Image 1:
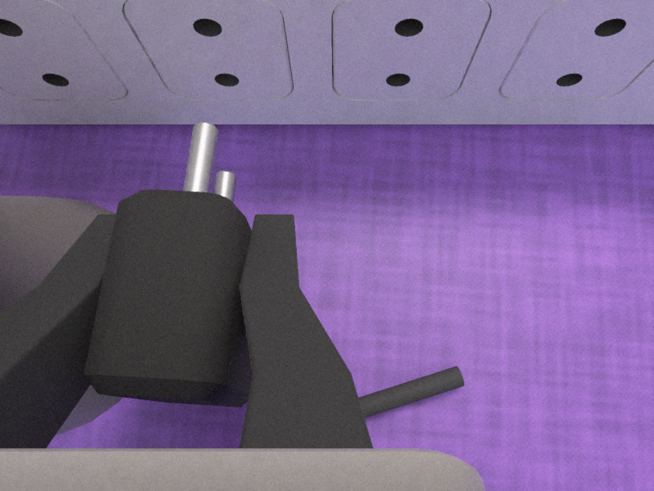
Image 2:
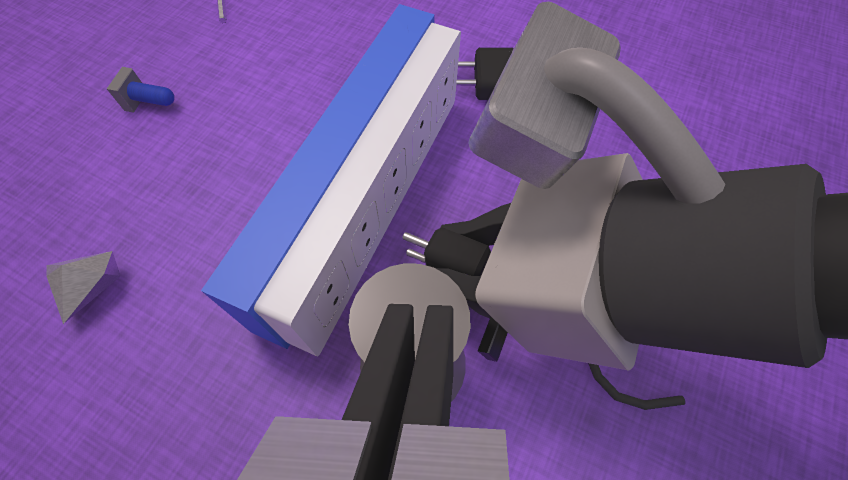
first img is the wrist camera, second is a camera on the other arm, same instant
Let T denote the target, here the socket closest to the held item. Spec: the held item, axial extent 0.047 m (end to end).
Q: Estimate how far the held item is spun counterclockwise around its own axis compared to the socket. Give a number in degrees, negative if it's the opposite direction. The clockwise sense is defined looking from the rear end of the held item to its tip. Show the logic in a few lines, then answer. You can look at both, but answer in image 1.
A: Across its tip, its midline runs from (206, 151) to (227, 153)
Matched to the socket, that would run from (206, 151) to (227, 153)
So it's rolled about 0°
Answer: 0

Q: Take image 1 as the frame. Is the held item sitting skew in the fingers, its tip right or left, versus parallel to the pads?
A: right

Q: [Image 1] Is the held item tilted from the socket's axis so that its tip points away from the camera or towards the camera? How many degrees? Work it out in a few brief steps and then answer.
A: Tip at (217, 152)
30 mm back along its center line: (195, 303)
If it were straight, that would be at (208, 305)
The difference has a component of 1.4 px towards the camera
At about 0.72 px/mm, that's 1.4 / 0.72 = 1.9 mm
Its rear end leans asin(1.9 / 30) = 4° that way, so its tip points away from the camera
Answer: away, 4°

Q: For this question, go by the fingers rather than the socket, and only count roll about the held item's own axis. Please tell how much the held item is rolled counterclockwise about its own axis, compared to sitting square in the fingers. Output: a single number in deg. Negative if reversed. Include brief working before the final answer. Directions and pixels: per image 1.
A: Across its tip, its midline runs from (206, 151) to (227, 153)
Square in the fingers, that would run from (206, 151) to (227, 153)
So it's rolled about 0°
Answer: 0

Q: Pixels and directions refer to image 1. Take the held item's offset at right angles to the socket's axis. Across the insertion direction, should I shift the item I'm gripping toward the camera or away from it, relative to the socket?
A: I should shift it away from the camera.

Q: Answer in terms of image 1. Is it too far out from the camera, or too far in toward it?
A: Too far in toward the camera, 4.6 mm.

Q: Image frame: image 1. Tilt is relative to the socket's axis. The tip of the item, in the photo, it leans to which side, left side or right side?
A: right

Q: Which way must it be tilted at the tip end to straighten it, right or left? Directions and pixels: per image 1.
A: left

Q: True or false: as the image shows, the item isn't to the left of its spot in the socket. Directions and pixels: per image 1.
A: True

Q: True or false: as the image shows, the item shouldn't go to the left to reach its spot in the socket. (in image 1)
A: False

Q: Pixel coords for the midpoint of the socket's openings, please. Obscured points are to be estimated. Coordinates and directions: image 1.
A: (218, 56)

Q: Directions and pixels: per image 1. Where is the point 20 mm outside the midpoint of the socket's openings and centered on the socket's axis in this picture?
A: (213, 142)

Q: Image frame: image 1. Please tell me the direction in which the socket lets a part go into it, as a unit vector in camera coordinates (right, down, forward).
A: [0.00, -0.97, 0.24]

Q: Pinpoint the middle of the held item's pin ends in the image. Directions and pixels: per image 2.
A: (405, 243)

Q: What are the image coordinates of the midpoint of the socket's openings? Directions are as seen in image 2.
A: (366, 234)

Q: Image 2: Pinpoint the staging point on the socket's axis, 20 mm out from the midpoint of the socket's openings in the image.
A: (398, 247)

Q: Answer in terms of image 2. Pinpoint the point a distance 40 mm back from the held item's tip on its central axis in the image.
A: (471, 271)

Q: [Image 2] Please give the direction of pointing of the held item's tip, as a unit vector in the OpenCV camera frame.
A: [-0.89, -0.37, 0.27]

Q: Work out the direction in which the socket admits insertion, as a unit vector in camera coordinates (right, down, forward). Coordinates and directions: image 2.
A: [-0.92, -0.36, 0.18]

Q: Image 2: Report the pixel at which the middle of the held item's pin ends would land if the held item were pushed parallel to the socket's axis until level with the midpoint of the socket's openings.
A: (367, 228)

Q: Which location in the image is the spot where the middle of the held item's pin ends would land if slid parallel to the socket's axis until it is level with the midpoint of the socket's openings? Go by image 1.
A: (223, 44)
